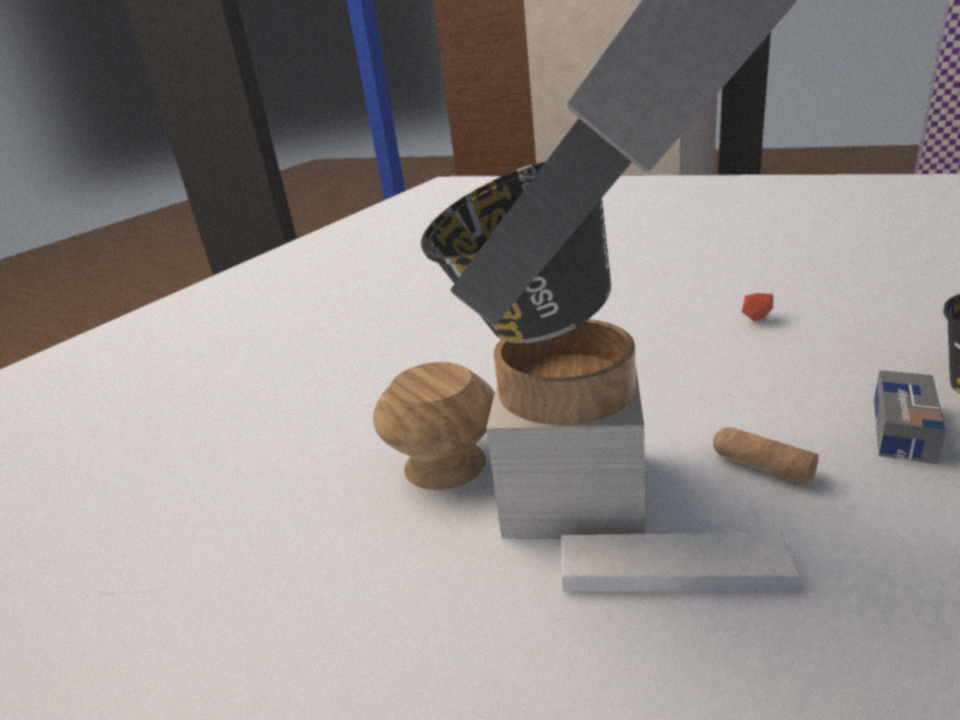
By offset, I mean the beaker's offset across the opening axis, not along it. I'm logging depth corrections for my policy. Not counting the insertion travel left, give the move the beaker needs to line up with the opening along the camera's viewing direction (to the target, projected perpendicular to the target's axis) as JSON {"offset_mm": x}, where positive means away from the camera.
{"offset_mm": 12.3}
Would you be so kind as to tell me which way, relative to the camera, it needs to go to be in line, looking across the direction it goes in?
Away from the camera
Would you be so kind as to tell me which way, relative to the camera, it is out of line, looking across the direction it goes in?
Toward the camera
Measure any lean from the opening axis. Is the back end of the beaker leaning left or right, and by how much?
Left, 16°
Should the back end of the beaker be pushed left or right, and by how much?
Right, 16°
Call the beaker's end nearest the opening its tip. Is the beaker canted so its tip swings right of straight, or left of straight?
Right
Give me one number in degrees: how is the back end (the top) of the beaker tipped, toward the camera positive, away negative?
+7°
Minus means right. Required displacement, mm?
-3.7 mm
